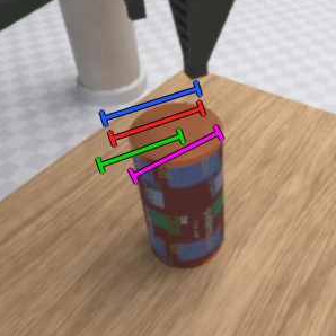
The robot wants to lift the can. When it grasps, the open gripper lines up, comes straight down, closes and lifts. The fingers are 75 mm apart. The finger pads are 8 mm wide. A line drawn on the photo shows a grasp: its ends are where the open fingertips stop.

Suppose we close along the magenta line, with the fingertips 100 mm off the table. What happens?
It's held firmly, and lifts cleanly.
